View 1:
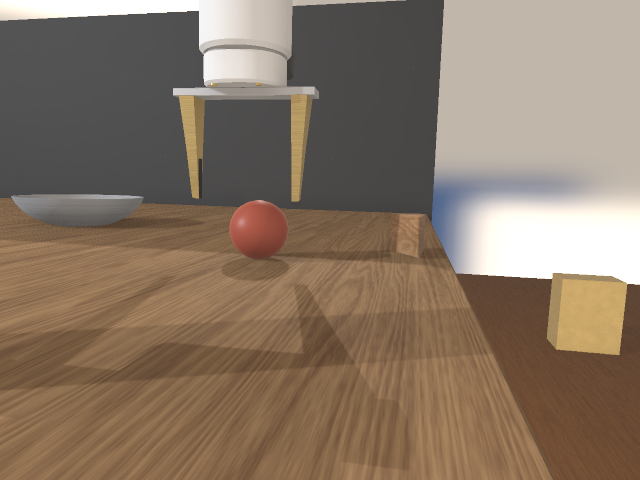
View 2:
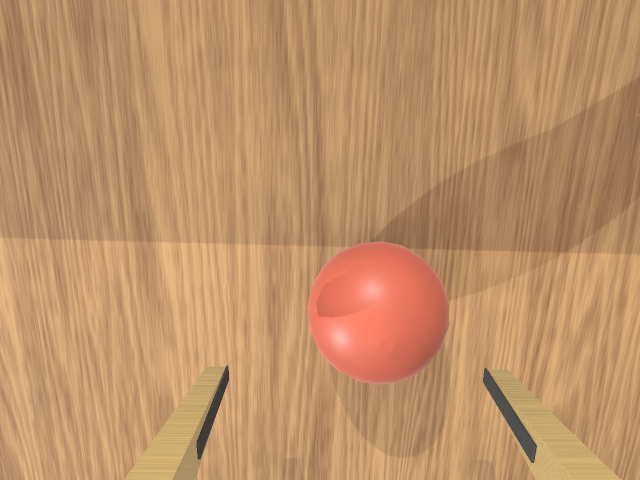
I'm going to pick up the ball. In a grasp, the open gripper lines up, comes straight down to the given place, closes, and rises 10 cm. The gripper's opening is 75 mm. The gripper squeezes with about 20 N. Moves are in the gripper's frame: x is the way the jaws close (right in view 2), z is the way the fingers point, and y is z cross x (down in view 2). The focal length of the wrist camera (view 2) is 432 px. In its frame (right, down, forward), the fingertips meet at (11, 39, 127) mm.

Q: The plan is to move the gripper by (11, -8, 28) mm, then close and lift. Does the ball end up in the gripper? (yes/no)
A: yes

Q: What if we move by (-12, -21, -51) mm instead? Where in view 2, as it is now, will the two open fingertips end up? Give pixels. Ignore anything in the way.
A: (89, 435) and (533, 440)

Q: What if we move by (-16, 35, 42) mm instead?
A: (215, 387) and (397, 389)

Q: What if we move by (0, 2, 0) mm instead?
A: (229, 379) and (482, 382)
